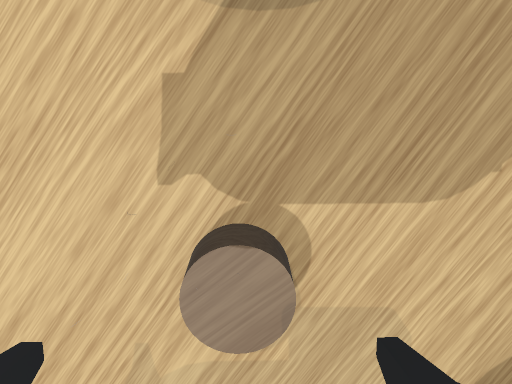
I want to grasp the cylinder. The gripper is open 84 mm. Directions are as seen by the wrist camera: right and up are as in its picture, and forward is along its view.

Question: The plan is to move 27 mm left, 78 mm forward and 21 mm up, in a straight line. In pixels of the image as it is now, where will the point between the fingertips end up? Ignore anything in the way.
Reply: [163, 236]

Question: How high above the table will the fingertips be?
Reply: 2 mm

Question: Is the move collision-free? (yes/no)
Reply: no
